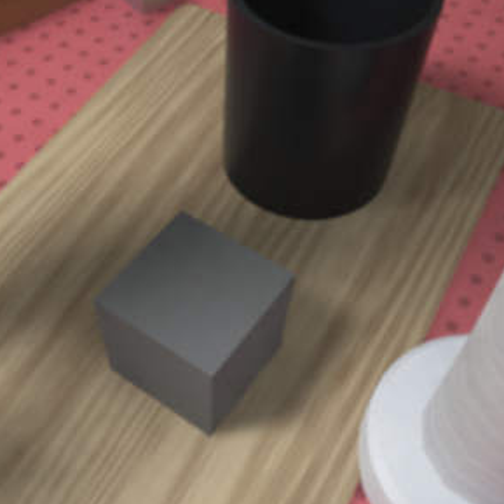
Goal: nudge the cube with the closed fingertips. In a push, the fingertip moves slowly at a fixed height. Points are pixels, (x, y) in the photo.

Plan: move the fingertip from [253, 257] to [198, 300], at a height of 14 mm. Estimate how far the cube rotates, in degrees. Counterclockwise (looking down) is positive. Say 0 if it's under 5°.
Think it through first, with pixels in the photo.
In the photo, it goes mostly left.
The center of mass is at [196, 325]. Projected to the push's height, it's at [196, 339].
The push's line passes above the center of mass.
Pushing left, above the center of mass, turns it counterclockwise.
Answer: 9
